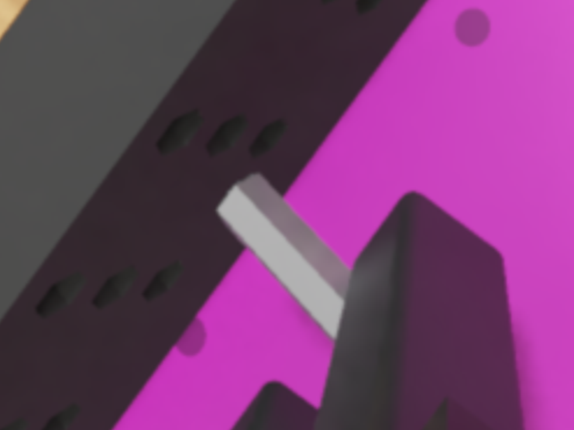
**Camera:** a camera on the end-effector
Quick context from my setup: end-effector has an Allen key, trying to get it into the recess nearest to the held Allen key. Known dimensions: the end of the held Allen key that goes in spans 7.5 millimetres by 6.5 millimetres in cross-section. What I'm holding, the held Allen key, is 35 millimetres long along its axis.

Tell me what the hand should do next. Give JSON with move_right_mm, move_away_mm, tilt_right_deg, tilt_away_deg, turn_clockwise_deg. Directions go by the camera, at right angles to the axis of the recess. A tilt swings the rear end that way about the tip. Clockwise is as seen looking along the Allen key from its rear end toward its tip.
{"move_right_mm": 0.0, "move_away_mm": 0.0, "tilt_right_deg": 0, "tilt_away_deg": 0, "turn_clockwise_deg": 0}

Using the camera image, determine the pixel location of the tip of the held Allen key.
(238, 194)

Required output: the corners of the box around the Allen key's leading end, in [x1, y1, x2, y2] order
[219, 175, 257, 214]

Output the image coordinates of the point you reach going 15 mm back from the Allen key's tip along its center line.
(317, 280)

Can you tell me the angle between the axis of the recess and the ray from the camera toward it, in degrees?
62°

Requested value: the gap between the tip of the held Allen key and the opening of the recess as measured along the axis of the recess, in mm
12.0 mm

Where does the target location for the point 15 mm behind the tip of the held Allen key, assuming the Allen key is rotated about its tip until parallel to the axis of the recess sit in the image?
(317, 280)

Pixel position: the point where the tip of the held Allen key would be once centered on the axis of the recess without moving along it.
(238, 195)

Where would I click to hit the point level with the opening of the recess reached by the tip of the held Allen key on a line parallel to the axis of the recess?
(180, 132)
